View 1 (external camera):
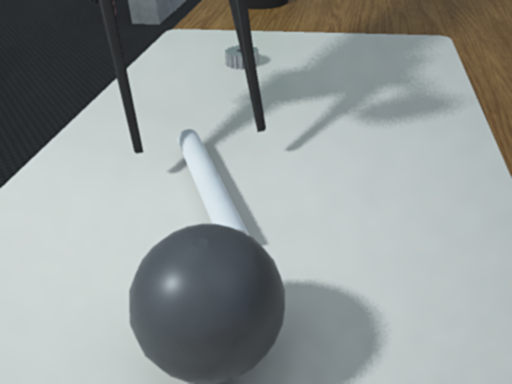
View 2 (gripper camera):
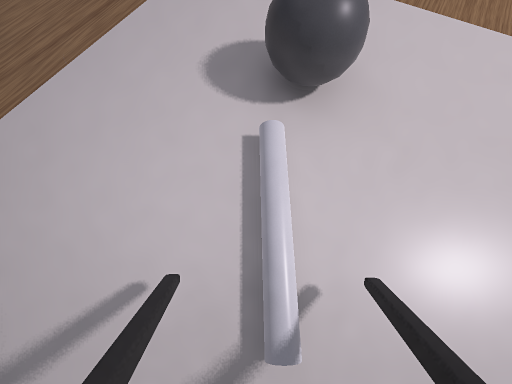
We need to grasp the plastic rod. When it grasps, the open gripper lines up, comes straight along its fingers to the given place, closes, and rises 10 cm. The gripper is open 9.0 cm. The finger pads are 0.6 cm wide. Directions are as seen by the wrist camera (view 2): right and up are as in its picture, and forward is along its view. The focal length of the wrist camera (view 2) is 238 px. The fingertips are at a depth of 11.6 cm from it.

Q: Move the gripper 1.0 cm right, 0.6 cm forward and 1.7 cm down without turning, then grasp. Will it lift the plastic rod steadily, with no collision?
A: Yes
